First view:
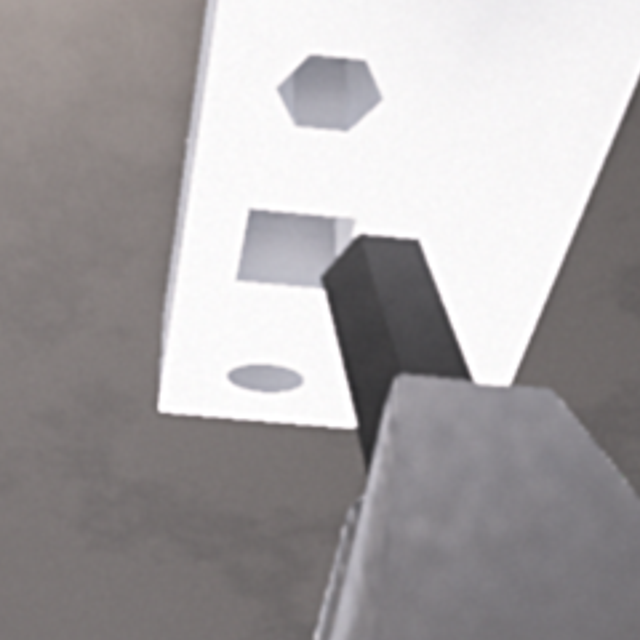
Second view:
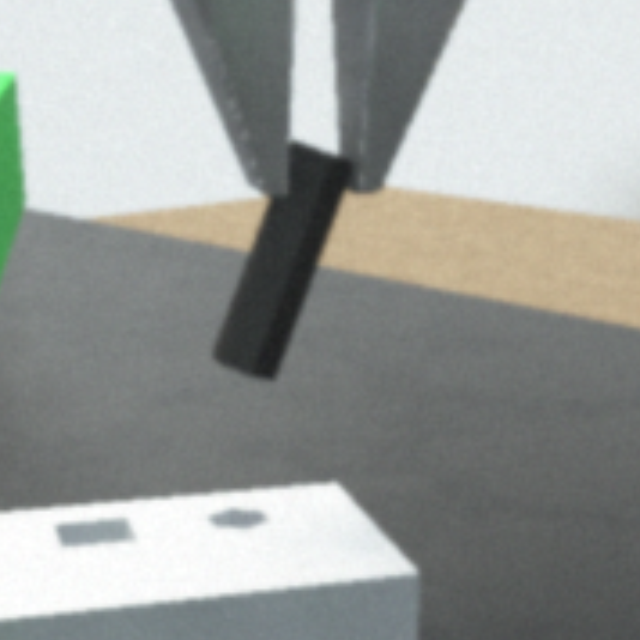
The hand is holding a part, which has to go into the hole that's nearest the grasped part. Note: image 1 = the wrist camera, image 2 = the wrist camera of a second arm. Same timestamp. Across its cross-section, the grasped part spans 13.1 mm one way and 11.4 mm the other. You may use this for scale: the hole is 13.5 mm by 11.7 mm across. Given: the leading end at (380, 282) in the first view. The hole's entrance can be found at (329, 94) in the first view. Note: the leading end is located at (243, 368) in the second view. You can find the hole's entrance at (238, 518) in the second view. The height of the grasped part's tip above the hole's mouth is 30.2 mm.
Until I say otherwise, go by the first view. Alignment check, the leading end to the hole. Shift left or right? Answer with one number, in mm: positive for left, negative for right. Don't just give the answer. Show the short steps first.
Leading end at (380, 282), hole at (329, 94)
Gap along the axis ≈ 30.2 mm
Pushed straight in, it lands at (366, 98)
Its miss has a component of 36.4 px right
Scale that way ≈ 8.4 px/mm
Offset = 36.4 / 8.4 = 4.3 mm
Final answer: 4.3
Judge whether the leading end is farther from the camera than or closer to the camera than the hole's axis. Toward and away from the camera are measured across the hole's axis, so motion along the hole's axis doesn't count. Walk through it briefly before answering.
The first view: leading end at (380, 282), hole at (329, 94)
The second view: leading end at (243, 368), hole at (238, 518)
Let g be the gap along the axis, d the offset away from the first view's camera, and s the offset to the right in the first view
s ≈ 4.3 mm
In the first view it looks 20.2 mm out along the axis: 0.65 g + 0.76 d - 0.01 s = 20.2
In the second view it looks 27.0 mm out along the axis: 0.94 g - 0.15 d - 0.3 s = 27.0
Solving: g = 30.2 mm, d = 0.8 mm
Final answer: Farther
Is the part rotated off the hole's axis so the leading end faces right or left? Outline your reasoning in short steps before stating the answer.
Leading end at (380, 282)
10 mm back along its center line: (394, 327)
If it were straight, that would be at (385, 354)
The difference has a component of 10.0 px right
At about 9.87 px/mm, that's 10.0 / 9.87 = 1.0 mm
Its tail end leans asin(1.0 / 10) = 6° that way, so its leading end points left
Final answer: Left
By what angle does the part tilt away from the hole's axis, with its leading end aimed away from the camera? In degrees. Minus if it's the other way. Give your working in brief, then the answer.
If it were straight, the part would be seen about 47° from end-on
It's seen about 28° from end-on
Its tail end leans 47 - 28 = 19° closer to the camera, so its leading end points farther from the camera
Final answer: 19
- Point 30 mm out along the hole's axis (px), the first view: (338, 277)
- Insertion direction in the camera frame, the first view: [0.02, -0.76, 0.65]
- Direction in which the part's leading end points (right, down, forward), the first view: [-0.05, -0.49, 0.87]
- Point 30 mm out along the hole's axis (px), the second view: (237, 363)
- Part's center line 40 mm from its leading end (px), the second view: (318, 165)
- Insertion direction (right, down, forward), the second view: [0.00, 0.99, 0.10]
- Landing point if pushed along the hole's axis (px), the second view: (243, 526)
